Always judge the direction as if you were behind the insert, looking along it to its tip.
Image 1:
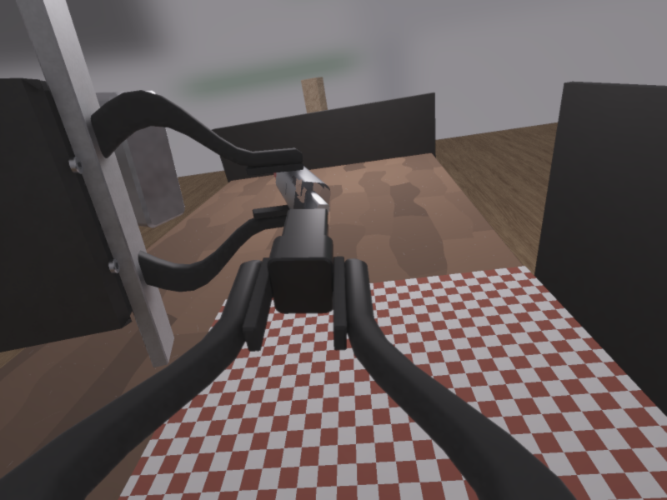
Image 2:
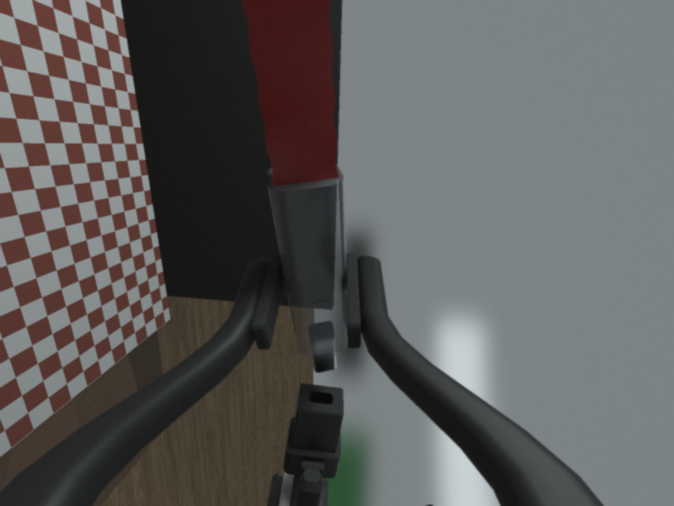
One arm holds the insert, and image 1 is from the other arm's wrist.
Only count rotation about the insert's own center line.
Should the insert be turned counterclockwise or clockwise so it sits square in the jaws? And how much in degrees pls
clockwise, 12 degrees
